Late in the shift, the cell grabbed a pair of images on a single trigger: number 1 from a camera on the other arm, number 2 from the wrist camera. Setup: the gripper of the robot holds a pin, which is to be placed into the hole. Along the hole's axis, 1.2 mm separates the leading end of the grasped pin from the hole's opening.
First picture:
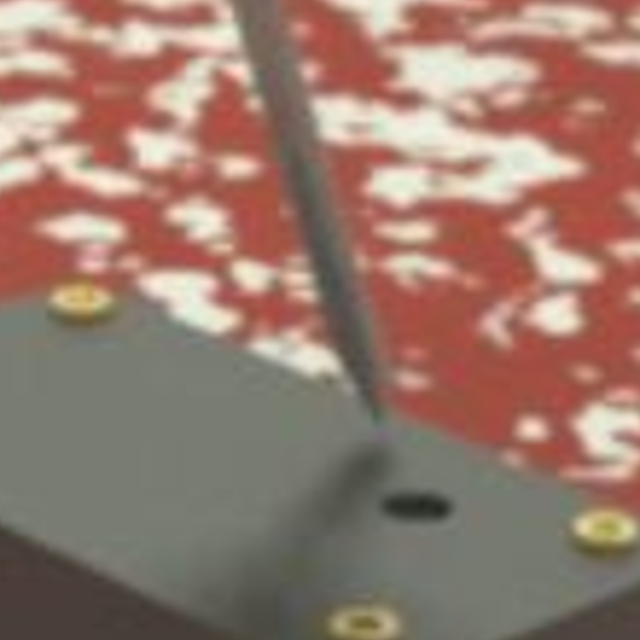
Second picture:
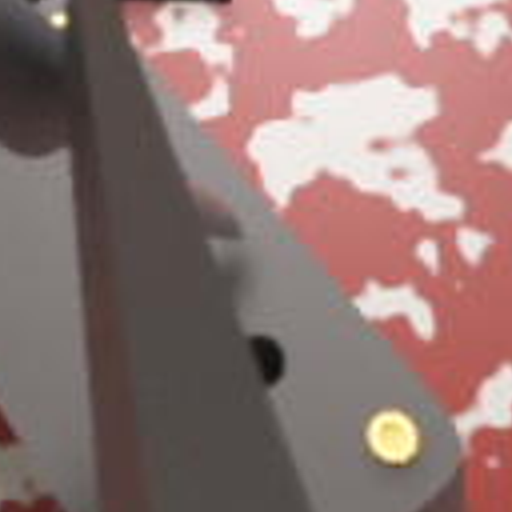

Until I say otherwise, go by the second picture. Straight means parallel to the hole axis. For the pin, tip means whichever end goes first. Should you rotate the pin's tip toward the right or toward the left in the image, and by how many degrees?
Toward the left, 17°
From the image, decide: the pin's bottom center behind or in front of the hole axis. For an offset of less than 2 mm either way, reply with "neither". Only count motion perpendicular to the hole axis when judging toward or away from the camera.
behind
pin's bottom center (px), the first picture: (380, 422)
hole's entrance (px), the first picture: (417, 506)
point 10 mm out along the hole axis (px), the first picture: (423, 370)
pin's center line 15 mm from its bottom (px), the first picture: (324, 233)
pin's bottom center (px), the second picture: (241, 236)
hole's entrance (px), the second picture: (259, 361)
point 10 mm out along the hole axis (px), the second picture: (246, 329)
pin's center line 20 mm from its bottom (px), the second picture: (150, 171)
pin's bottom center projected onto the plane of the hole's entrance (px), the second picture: (243, 241)
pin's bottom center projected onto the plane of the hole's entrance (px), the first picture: (379, 438)
